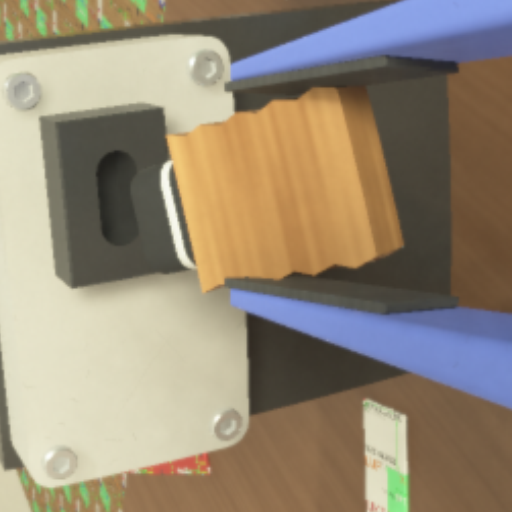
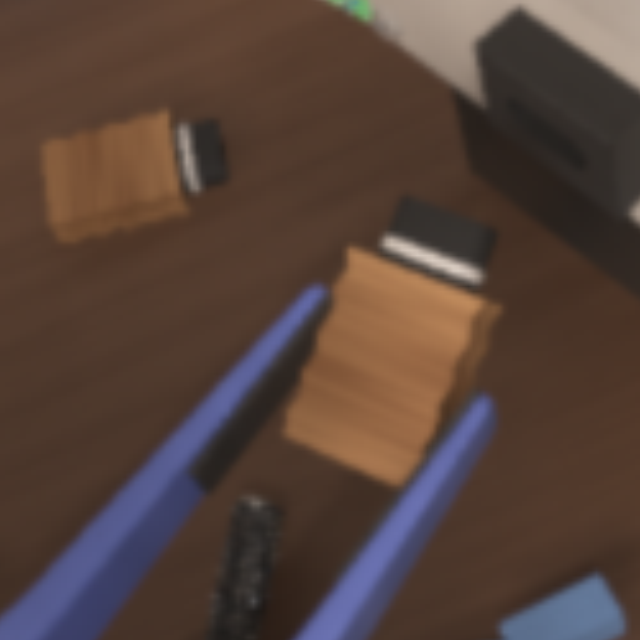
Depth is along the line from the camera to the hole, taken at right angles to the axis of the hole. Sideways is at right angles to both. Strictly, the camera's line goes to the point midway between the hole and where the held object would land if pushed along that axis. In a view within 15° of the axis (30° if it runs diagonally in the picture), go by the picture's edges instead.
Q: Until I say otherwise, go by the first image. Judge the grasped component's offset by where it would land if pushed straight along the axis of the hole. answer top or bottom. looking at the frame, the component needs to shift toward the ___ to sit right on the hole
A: top
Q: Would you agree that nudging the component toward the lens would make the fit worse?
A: Yes
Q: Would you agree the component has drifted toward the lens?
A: Yes
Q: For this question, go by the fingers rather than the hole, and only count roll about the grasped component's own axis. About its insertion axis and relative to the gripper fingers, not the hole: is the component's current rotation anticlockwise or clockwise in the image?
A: anticlockwise
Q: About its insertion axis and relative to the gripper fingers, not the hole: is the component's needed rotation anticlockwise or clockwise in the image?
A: clockwise
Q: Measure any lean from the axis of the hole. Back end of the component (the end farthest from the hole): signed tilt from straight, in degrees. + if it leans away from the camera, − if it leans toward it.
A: 14.0°
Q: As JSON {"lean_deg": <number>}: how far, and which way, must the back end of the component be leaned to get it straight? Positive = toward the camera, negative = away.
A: {"lean_deg": 14.0}
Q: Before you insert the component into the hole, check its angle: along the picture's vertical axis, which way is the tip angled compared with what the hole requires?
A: Down
